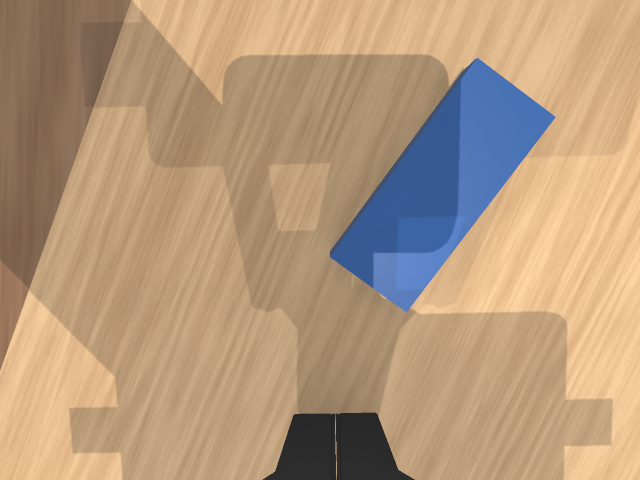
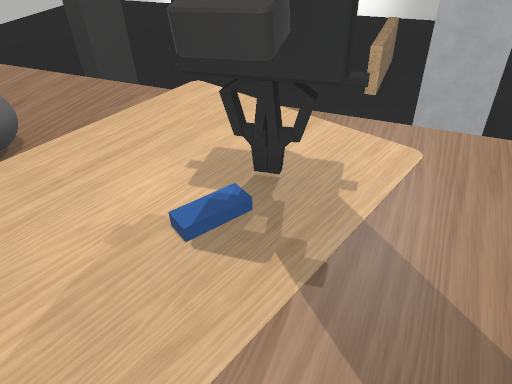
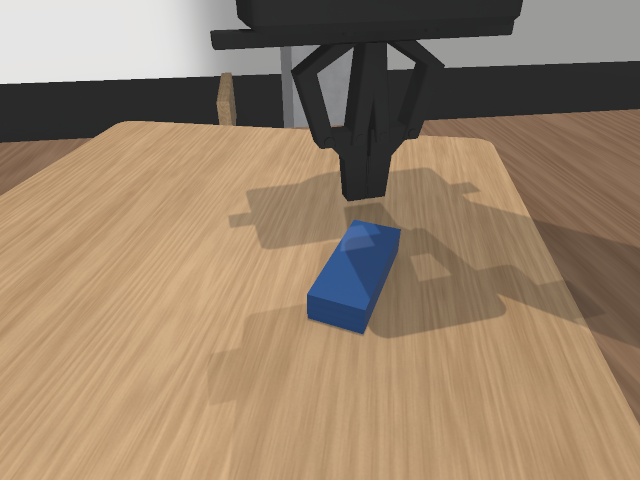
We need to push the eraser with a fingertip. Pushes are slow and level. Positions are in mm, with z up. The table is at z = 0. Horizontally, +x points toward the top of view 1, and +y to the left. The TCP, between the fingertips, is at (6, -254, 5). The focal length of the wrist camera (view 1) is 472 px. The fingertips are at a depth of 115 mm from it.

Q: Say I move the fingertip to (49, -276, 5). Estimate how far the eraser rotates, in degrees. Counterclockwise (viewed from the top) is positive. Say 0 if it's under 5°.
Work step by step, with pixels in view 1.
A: The push goes from (335, 431) to (429, 258).
In view 1, it goes mostly up.
The center of mass is at (434, 188).
The push's line passes right of the center of mass.
Pushing up, right of the center of mass, turns it counterclockwise.
Answer: 8
